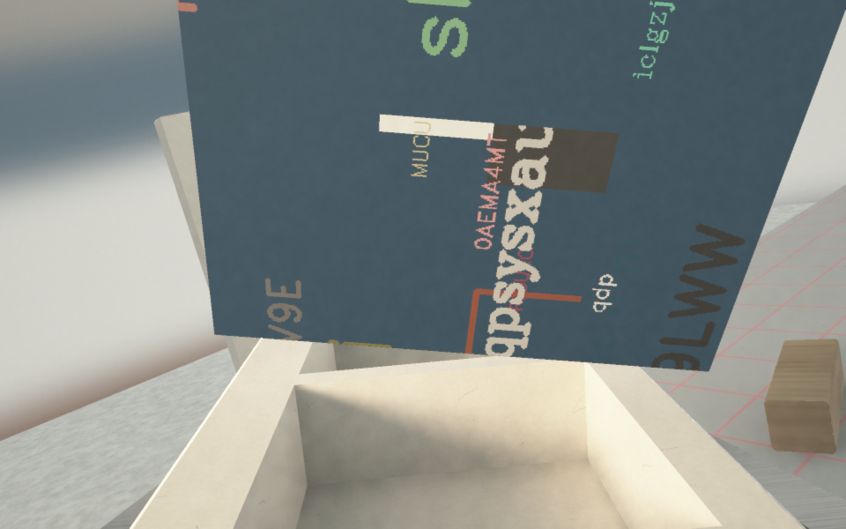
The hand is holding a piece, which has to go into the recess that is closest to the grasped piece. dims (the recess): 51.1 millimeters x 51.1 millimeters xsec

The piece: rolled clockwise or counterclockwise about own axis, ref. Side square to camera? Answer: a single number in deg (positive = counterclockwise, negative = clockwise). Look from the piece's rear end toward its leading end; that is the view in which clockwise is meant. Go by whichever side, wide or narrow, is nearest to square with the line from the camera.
4
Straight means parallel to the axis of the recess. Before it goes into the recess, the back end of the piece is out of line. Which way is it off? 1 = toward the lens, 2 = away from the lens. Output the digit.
1
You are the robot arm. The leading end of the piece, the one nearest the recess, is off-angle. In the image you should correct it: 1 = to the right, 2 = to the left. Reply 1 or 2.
1
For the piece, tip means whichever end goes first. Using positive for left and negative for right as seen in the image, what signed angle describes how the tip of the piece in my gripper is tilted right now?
9°
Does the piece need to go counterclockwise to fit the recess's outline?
Yes
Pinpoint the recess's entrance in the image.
[450, 436]
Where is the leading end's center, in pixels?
[458, 236]
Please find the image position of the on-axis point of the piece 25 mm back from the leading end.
[480, 37]
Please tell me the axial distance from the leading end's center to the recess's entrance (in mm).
27.7 mm
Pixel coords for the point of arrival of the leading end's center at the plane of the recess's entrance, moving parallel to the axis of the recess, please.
[473, 434]
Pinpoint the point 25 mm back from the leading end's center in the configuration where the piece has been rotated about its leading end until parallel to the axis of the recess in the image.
[443, 34]
